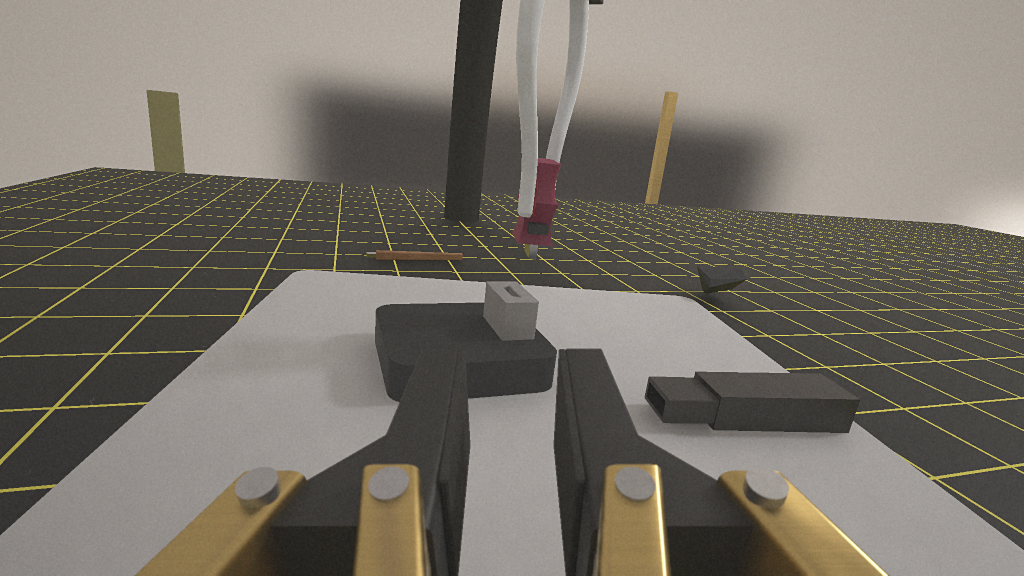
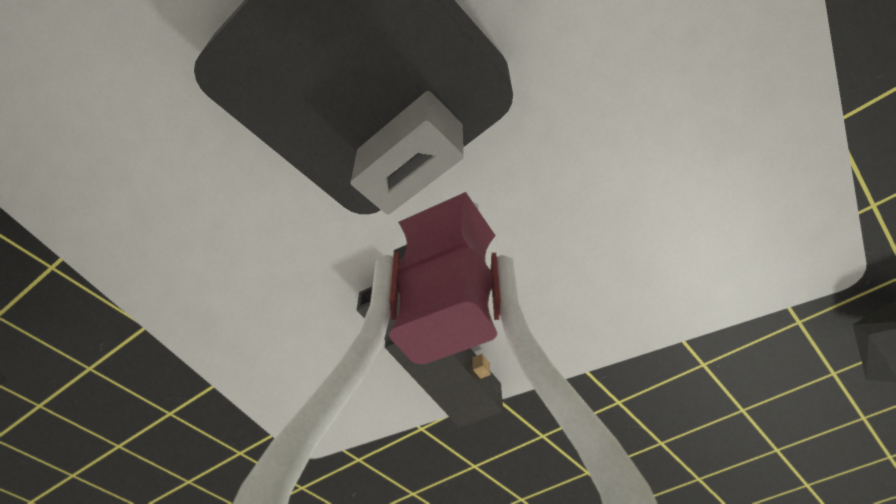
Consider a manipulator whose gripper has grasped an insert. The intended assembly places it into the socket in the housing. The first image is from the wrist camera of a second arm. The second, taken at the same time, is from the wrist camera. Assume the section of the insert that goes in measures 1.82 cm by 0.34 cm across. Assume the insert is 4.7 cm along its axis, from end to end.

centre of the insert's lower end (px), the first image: (529, 254)
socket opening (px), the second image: (406, 170)
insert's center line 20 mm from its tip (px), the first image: (534, 216)
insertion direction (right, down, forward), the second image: [0.00, -0.64, 0.77]
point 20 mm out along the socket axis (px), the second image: (403, 208)
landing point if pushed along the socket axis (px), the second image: (447, 178)
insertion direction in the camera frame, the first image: [-0.10, 0.95, 0.30]
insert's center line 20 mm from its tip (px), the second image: (446, 256)
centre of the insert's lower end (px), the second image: (447, 210)
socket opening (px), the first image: (511, 291)

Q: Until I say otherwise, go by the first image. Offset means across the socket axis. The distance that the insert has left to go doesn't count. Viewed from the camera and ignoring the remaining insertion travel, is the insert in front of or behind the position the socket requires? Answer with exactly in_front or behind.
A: behind
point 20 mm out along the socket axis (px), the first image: (515, 252)

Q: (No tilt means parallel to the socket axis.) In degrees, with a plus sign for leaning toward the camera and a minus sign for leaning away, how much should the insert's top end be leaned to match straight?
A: -2°
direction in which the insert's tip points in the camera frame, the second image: [0.03, -0.66, 0.75]
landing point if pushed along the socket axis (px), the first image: (526, 286)
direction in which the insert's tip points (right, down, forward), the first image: [-0.12, 0.94, 0.33]

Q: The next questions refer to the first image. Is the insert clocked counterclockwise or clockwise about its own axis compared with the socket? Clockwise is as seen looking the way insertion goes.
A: clockwise

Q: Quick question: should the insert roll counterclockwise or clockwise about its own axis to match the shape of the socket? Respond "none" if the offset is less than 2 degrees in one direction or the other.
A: counterclockwise
